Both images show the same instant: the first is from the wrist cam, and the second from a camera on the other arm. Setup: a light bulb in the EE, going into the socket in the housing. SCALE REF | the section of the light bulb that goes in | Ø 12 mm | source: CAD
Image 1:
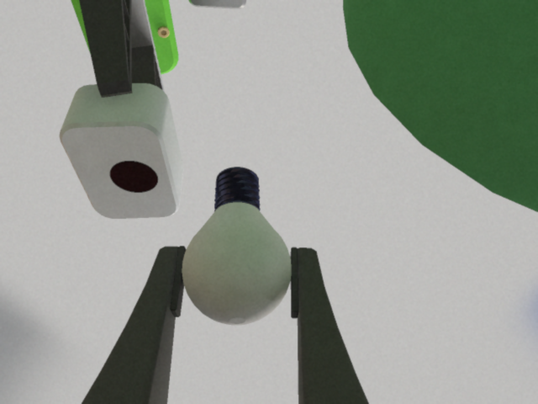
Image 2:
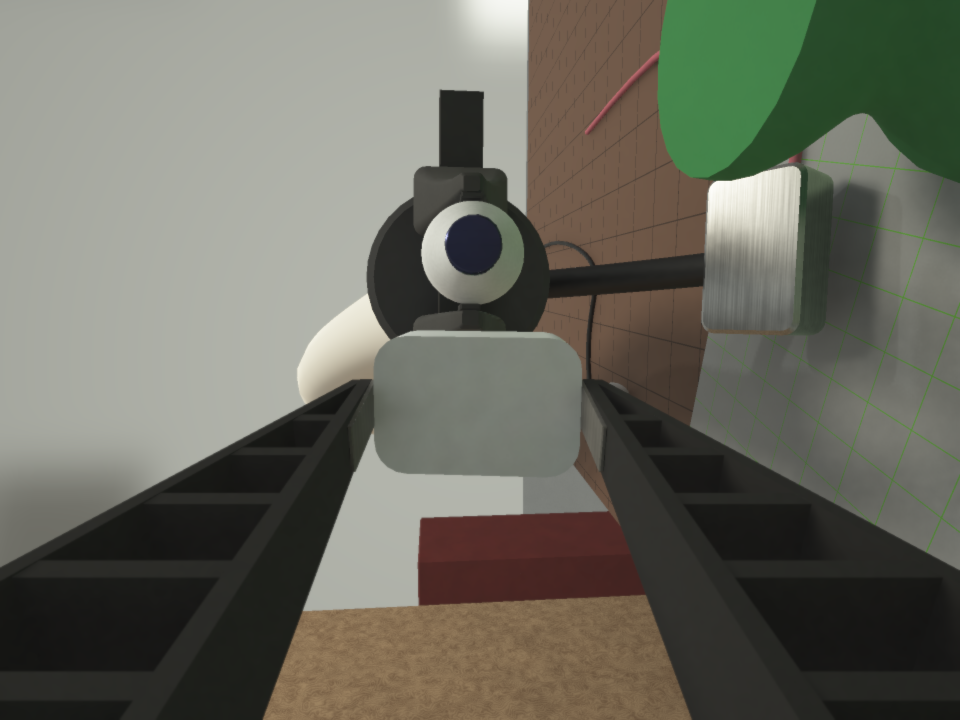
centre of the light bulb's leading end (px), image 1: (237, 179)
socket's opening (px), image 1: (134, 177)
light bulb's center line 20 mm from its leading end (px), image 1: (237, 243)
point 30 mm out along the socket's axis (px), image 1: (113, 275)
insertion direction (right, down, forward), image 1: [-0.05, -0.77, 0.64]
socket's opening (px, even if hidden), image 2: (480, 379)
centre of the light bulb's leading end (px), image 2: (473, 243)
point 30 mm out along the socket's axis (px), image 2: (485, 361)
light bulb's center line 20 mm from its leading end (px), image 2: (473, 251)
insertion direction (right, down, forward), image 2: [-0.05, 0.11, -0.99]
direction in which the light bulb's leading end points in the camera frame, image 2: [0.01, 0.11, -0.99]
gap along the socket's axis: 0 mm
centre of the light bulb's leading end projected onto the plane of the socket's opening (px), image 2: (473, 243)
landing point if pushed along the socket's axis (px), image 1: (237, 178)
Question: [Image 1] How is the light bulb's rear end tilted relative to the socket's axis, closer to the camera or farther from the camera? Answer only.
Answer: farther
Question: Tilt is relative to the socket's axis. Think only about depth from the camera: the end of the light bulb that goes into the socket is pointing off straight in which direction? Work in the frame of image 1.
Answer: Toward the camera
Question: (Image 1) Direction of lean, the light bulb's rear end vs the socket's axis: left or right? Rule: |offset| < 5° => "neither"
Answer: neither
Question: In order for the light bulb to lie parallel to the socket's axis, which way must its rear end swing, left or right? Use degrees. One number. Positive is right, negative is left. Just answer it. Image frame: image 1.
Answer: -1
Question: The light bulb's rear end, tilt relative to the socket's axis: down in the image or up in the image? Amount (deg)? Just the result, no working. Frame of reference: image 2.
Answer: 0°
